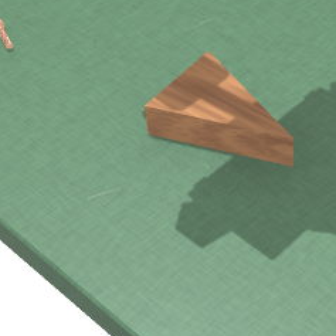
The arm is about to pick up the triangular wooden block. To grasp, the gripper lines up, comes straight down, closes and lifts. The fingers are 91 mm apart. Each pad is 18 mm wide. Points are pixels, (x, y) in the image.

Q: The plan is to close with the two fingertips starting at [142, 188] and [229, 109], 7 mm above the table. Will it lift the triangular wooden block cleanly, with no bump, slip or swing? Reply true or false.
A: false
